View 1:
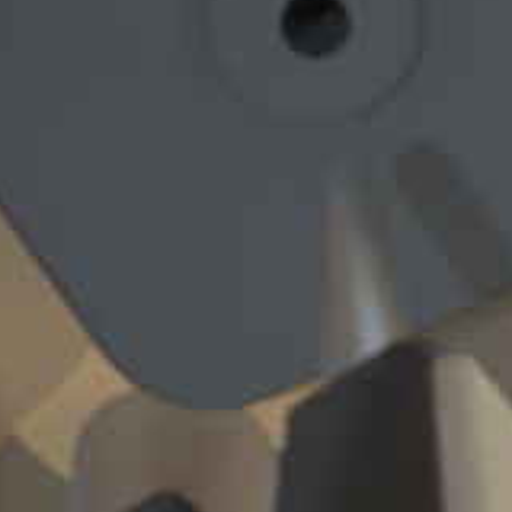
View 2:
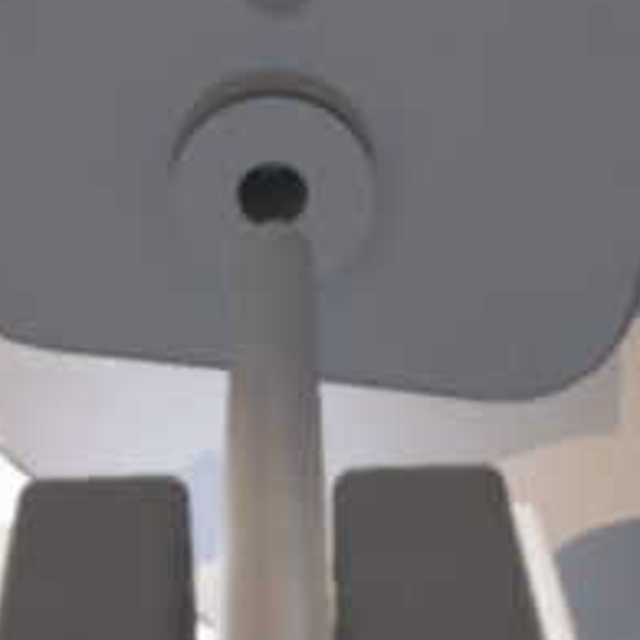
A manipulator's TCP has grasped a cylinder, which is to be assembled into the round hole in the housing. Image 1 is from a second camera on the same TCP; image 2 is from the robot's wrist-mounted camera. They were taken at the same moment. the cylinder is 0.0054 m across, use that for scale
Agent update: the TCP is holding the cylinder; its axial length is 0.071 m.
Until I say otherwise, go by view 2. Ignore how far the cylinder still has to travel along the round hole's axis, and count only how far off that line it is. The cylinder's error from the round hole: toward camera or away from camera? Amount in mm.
Toward camera, 2.3 mm.

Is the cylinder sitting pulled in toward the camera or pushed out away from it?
Pulled in toward the camera, 2.3 mm.

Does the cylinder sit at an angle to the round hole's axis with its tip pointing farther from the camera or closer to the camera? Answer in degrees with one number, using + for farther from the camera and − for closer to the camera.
1

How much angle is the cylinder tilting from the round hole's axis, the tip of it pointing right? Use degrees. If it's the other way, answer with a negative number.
1
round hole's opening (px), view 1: (315, 24)
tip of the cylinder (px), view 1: (340, 150)
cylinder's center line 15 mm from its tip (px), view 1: (353, 248)
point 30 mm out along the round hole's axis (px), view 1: (322, 187)
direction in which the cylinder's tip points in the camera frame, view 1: [-0.11, -0.60, 0.79]
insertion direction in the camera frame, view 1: [-0.08, -0.61, 0.79]
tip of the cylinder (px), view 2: (275, 257)
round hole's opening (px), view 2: (272, 195)
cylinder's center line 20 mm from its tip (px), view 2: (274, 370)
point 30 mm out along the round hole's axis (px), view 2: (281, 340)
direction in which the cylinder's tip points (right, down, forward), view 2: [-0.02, -0.51, 0.86]
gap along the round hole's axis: 20.5 mm
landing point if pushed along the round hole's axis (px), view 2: (269, 169)
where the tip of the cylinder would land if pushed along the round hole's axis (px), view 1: (333, 44)
